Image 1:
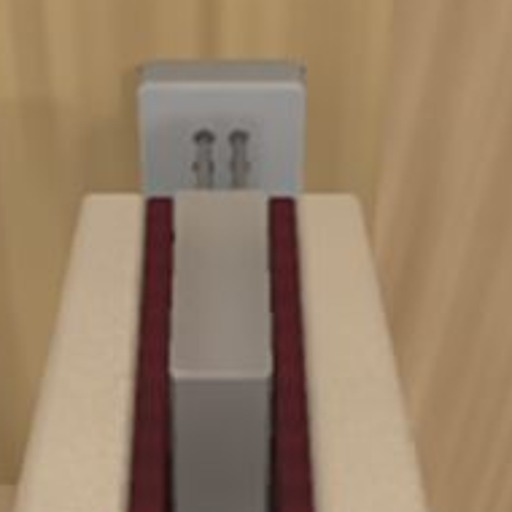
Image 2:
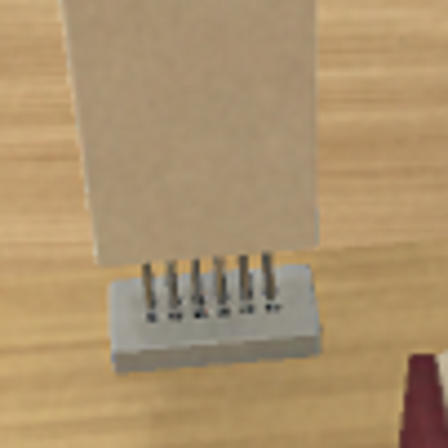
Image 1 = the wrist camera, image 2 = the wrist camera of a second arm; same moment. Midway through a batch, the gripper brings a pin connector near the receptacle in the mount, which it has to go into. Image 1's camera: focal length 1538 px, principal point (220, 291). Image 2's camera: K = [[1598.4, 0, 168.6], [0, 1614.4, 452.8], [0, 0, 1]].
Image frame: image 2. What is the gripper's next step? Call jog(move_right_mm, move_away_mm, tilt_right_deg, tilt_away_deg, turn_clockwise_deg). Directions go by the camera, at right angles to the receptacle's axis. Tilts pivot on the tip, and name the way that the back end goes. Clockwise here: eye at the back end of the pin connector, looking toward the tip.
jog(0.2, 0.0, 0, 0, 0)
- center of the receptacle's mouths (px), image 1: (221, 208)
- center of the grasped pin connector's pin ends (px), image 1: (221, 216)
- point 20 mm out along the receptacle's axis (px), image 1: (221, 392)
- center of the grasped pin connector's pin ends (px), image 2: (209, 295)
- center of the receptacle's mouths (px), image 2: (212, 304)
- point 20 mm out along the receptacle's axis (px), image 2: (200, 143)
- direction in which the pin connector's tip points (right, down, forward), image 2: [0.08, 0.72, 0.69]
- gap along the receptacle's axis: 1.2 mm
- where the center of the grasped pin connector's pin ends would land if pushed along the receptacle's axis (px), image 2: (210, 304)
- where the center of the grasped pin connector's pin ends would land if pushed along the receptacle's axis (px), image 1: (221, 206)
